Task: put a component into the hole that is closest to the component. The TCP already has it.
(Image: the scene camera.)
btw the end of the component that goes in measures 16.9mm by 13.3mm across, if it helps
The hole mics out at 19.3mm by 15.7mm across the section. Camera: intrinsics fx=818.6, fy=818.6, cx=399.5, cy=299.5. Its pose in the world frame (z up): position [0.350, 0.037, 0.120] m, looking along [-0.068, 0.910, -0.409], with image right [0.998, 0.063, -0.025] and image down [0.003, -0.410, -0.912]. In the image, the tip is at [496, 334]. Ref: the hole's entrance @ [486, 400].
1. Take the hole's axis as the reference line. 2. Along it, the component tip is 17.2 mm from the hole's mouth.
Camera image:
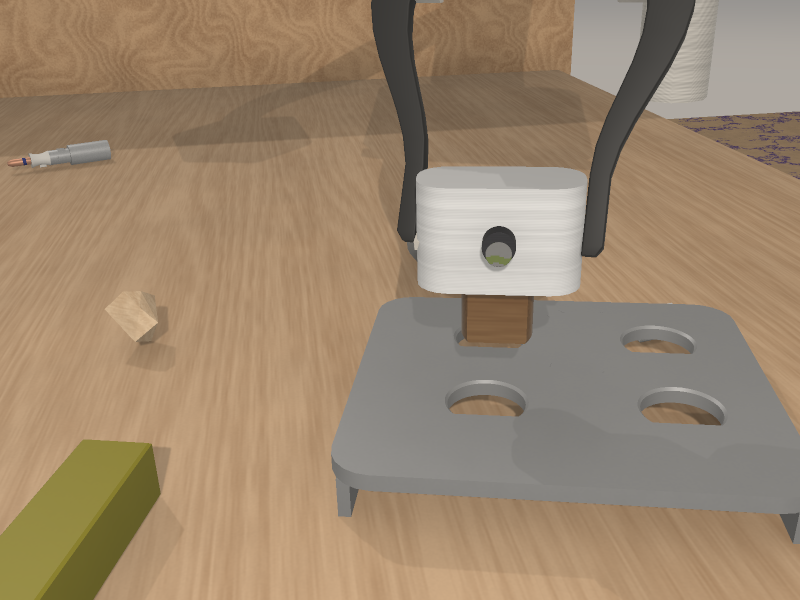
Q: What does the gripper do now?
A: Move the component 2.1 mm left and 2.4 mm closer to the camera. Then slide it straight in.
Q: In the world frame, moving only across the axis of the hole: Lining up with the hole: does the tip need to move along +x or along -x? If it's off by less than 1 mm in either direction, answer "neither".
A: -x
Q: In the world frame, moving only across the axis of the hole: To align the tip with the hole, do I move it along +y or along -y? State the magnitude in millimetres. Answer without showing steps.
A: 2.2 mm -y
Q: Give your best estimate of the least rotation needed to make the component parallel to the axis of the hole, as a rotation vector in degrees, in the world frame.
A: [0, 0, 0]
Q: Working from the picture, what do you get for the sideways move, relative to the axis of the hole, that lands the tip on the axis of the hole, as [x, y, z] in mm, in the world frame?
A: [-2.2, -2.2, 0.0]
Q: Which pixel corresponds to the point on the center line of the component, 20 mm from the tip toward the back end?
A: [498, 256]
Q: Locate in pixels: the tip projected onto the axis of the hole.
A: [487, 338]
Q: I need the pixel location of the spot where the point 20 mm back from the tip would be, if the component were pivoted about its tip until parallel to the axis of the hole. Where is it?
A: [498, 256]
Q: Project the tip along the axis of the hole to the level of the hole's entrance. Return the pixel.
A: [495, 395]
